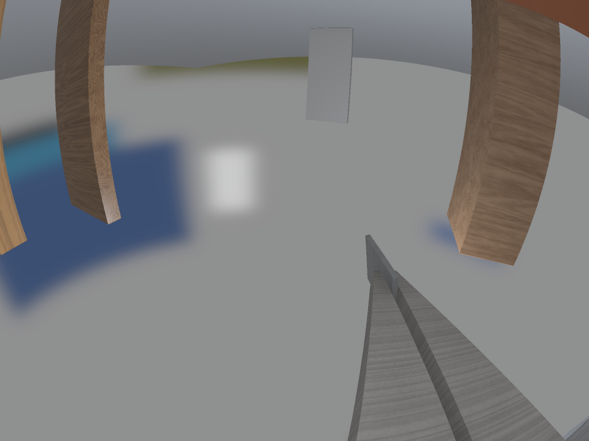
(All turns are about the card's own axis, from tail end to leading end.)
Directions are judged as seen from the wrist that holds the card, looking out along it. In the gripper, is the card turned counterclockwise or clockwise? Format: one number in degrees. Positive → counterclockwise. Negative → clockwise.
13
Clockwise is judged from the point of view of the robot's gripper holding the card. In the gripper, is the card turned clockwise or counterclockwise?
Counterclockwise
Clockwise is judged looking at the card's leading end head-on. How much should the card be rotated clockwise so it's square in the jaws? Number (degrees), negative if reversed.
-13
